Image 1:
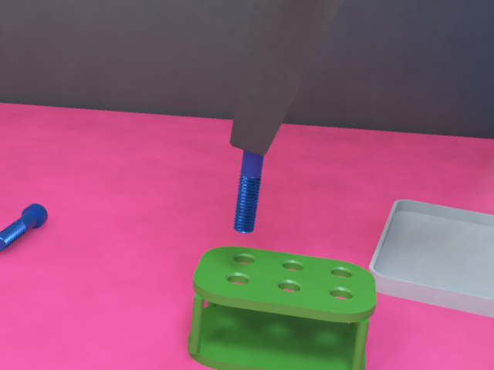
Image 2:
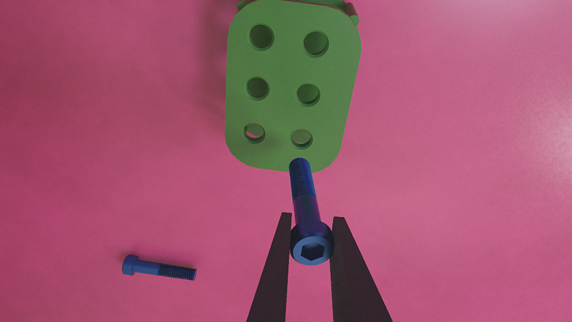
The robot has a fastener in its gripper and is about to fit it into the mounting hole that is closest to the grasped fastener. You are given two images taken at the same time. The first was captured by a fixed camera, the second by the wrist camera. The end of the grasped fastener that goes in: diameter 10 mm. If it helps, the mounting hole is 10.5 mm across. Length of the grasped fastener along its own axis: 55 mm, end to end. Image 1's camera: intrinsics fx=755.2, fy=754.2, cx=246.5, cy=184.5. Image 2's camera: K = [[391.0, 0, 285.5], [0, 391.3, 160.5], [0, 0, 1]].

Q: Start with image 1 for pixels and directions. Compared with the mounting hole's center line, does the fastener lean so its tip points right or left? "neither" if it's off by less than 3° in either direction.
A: neither

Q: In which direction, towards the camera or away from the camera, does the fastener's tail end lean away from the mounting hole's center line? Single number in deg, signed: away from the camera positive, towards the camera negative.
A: -6.4

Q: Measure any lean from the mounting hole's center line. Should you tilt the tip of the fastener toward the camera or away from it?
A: toward
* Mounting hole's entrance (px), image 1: (238, 278)
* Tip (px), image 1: (243, 228)
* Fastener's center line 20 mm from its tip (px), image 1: (248, 190)
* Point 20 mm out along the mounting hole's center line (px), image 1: (242, 239)
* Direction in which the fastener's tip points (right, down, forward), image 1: [-0.12, 0.90, 0.41]
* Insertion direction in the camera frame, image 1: [-0.10, 0.95, 0.30]
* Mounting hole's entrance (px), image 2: (300, 139)
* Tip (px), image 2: (299, 166)
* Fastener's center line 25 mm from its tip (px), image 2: (304, 198)
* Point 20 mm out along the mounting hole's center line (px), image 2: (299, 160)
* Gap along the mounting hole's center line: 25 mm
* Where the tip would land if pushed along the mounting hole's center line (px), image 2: (300, 139)
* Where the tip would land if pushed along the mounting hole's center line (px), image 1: (238, 278)

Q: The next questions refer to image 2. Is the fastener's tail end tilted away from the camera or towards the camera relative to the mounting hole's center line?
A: Towards

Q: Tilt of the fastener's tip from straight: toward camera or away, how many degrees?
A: Away, 1.6°
